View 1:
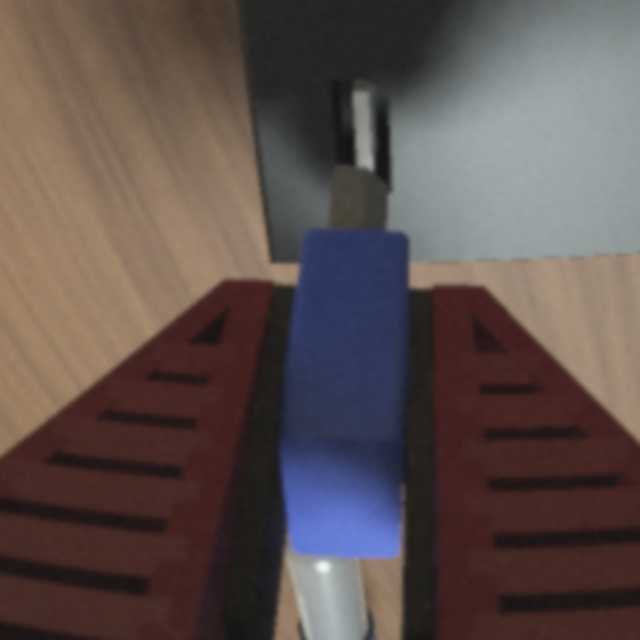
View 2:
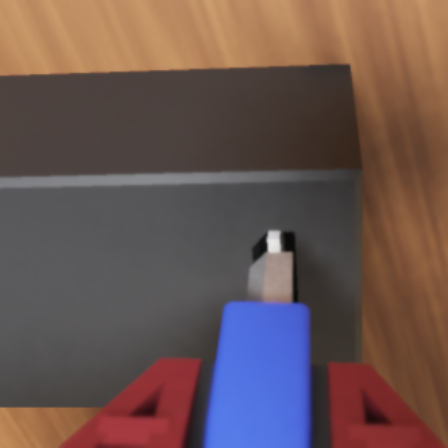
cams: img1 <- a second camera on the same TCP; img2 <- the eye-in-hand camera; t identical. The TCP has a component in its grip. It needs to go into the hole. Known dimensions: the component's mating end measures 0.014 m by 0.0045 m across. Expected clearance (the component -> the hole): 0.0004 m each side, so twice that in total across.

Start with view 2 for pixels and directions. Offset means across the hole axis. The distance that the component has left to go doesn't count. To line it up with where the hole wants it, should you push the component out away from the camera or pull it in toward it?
Push out
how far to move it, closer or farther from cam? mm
farther, 3.4 mm
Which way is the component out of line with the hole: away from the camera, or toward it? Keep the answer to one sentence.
It is out of line toward the camera.
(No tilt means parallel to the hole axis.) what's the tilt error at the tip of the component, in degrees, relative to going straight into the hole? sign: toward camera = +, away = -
-2.3°
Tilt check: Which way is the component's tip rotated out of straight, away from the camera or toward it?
The tip is rotated 2.3° away from the camera.
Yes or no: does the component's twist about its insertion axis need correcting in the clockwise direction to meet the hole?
No
